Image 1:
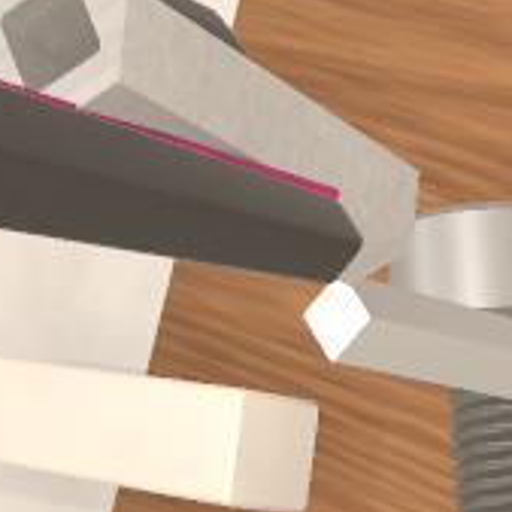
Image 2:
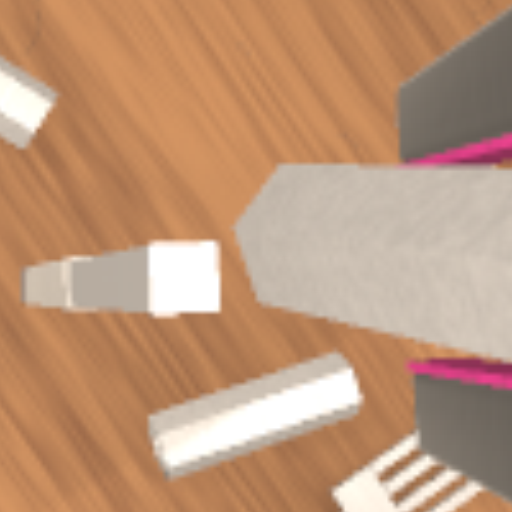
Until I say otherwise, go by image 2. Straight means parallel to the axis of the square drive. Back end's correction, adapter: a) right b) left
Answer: b
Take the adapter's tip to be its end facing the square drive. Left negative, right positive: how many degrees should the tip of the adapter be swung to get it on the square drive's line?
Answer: 12.5°
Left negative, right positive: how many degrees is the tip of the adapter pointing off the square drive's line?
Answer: -12.5°
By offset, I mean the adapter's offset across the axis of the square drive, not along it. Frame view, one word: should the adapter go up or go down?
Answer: down
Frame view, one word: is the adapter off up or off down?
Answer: up
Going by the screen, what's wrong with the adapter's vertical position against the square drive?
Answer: It's high
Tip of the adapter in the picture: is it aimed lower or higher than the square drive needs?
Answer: higher
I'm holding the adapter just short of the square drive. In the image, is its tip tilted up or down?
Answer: Up
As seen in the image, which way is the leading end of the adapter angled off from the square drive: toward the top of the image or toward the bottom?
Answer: top
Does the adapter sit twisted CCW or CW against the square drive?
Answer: It sits twisted 11.3° CW.
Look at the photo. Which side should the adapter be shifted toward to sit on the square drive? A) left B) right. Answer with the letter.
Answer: A
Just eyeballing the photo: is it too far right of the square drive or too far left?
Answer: It's too far right.
